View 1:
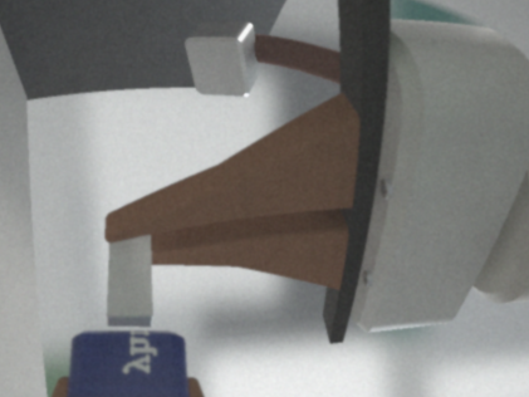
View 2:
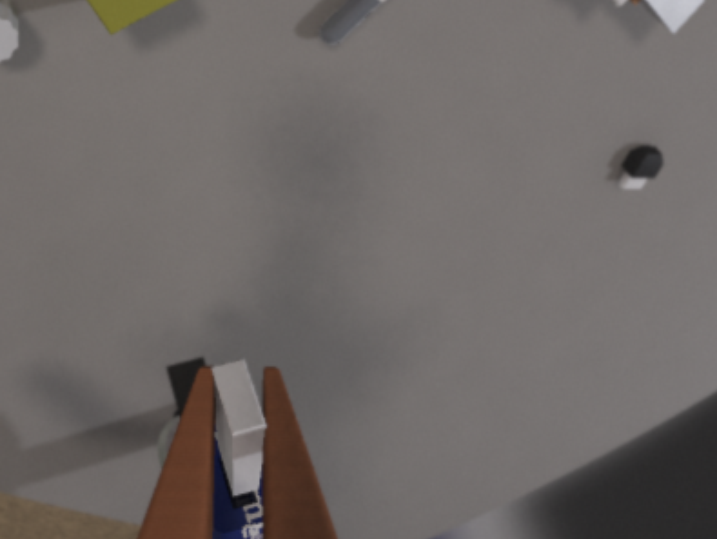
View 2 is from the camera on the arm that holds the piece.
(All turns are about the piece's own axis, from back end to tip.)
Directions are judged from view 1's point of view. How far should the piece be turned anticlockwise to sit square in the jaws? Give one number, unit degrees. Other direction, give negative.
17

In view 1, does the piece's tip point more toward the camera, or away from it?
Toward

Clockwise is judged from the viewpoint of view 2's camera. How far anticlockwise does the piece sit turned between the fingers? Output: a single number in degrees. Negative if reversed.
17
